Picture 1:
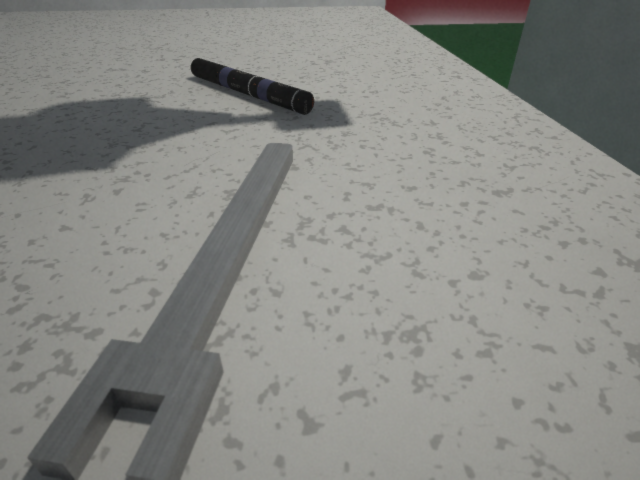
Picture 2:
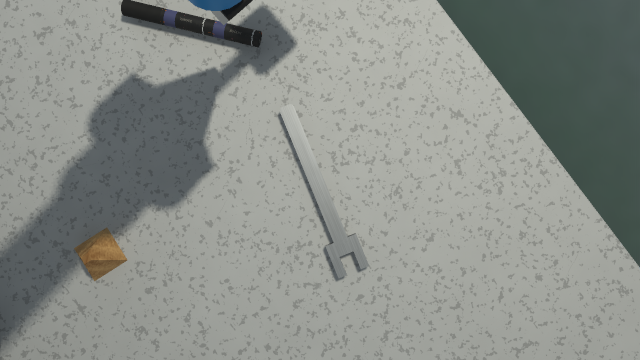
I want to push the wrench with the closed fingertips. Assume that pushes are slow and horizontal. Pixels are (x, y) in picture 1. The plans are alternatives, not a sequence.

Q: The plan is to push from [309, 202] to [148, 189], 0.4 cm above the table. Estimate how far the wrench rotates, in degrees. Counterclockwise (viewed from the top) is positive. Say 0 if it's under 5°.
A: 38

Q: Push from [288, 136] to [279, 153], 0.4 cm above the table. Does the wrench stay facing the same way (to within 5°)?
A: Yes

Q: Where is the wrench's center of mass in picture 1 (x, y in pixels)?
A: [222, 256]

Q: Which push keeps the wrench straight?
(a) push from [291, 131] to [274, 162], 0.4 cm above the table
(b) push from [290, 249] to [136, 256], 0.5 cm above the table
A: (a)

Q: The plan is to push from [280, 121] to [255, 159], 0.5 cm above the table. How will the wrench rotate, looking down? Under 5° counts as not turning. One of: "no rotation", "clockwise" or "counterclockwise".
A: no rotation
